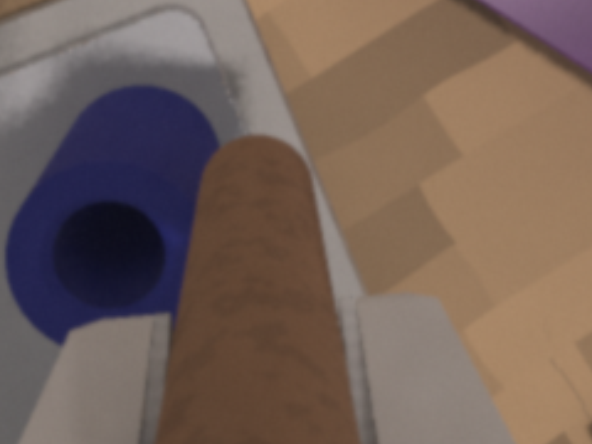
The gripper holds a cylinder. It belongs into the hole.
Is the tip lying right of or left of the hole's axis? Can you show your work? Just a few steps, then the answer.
Tip at (257, 186), hole at (107, 260)
Gap along the axis ≈ 1.7 mm
Pushed straight in, it lands at (257, 182)
Its miss has a component of 131.2 px right
Scale that way ≈ 6.3 px/mm
Offset = 131.2 / 6.3 = 20.8 mm
Answer: right
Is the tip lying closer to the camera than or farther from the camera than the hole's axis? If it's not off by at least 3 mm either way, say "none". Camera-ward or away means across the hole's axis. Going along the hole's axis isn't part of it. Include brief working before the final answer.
Tip at (257, 186), hole at (107, 260)
Gap along the axis ≈ 1.7 mm
Pushed straight in, it lands at (257, 182)
Its miss has a component of 104.2 px closer to the camera
Scale that way ≈ 6.07 px/mm
Offset = 104.2 / 6.07 = 17.2 mm
Answer: closer
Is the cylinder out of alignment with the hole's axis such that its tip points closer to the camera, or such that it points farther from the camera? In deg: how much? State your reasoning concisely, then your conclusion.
Tip at (257, 186)
50 mm back along its center line: (257, 349)
If it were straight, that would be at (253, 373)
The difference has a component of 24.1 px closer to the camera
At about 9.23 px/mm, that's 24.1 / 9.23 = 2.6 mm
Its rear end leans asin(2.6 / 50) = 3° that way, so its tip points farther from the camera
Answer: farther, 3°
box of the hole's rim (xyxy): [50, 205, 164, 314]
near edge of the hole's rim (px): (118, 206)
